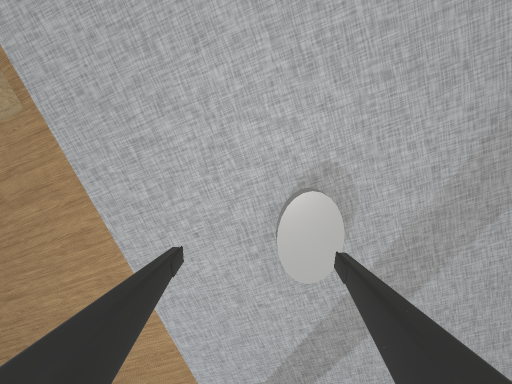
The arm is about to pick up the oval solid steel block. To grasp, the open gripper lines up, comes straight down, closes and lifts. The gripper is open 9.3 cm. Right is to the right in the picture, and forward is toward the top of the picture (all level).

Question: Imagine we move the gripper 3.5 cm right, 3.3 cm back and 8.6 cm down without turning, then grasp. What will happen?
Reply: A finger hits the oval solid steel block on the way in.

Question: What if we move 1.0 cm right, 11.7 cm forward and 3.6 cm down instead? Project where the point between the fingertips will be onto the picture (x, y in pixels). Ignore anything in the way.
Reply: (274, 62)

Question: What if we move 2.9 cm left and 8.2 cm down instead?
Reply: (231, 210)

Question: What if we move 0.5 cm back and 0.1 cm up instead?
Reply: (258, 264)
